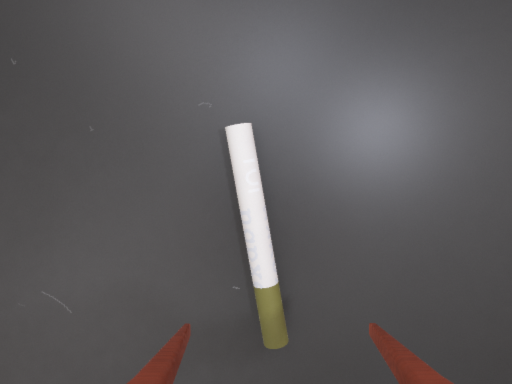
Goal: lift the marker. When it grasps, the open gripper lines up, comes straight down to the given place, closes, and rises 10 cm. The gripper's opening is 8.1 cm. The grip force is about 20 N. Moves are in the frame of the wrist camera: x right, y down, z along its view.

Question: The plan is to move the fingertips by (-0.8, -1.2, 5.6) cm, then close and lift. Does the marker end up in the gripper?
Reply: No
